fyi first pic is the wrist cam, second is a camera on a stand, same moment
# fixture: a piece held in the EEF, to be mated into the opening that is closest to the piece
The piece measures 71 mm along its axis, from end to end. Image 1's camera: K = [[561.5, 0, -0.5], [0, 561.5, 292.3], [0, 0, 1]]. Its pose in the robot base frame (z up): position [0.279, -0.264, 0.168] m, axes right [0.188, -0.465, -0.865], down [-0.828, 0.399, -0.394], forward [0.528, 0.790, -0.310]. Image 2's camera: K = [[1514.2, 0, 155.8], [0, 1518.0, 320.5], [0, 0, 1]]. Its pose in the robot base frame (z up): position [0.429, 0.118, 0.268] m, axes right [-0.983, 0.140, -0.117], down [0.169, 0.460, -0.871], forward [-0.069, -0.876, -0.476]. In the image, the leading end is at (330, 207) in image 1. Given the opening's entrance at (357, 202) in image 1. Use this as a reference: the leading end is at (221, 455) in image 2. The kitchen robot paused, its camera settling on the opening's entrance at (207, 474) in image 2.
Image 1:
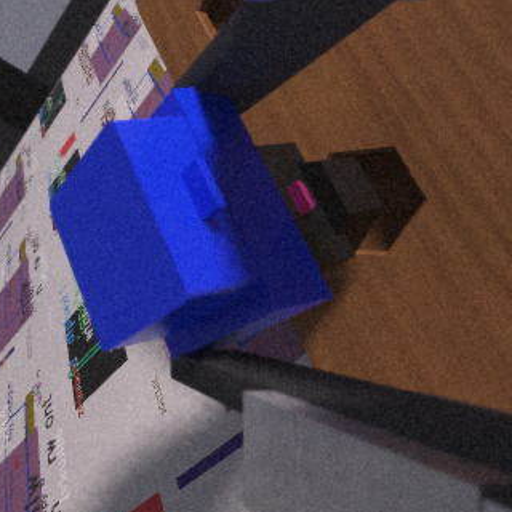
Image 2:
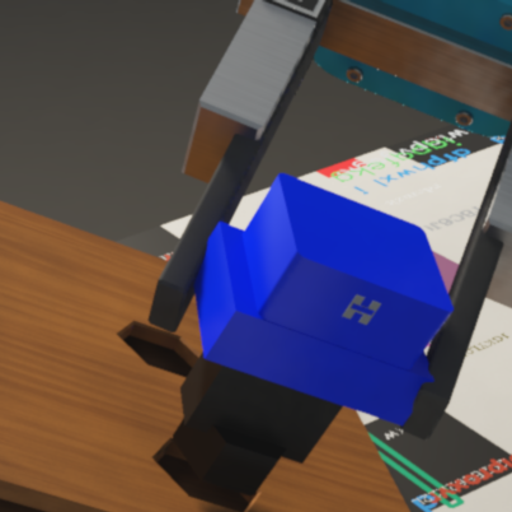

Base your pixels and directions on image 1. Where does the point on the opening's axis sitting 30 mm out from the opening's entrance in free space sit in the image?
(296, 203)

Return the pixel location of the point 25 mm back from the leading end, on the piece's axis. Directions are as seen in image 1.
(261, 218)

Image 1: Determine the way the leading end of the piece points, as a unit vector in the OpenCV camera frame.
[0.91, -0.17, 0.38]

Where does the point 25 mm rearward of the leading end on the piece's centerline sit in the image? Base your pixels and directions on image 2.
(268, 384)

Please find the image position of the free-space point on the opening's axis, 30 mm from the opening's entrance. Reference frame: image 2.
(259, 377)

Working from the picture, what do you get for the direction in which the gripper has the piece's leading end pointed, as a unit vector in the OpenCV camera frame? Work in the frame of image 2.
[-0.44, 0.73, 0.53]

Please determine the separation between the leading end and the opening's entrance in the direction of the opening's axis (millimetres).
7.8

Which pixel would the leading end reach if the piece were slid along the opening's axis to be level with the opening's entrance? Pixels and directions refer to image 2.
(207, 480)

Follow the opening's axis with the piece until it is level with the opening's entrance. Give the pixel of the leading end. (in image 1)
(345, 206)

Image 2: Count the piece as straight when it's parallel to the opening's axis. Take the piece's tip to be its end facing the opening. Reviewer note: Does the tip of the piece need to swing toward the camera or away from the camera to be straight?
The tip needs to swing 10° toward the camera.

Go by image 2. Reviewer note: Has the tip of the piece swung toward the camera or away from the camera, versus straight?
The tip has swung 10° away from the camera.

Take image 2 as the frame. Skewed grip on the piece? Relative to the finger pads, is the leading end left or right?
left

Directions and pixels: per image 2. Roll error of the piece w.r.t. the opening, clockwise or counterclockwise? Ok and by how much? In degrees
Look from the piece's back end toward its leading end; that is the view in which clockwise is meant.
0 deg

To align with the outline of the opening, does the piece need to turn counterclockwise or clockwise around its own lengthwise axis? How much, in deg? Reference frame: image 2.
0 deg

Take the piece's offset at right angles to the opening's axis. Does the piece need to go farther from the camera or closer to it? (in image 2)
Farther from the camera, by 2.9 mm.

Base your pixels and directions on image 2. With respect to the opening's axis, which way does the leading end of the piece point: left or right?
left

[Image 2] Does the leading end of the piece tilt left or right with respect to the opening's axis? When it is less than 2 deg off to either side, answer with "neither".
left

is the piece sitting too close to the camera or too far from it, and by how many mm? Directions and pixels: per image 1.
too far from the camera, 2.8 mm
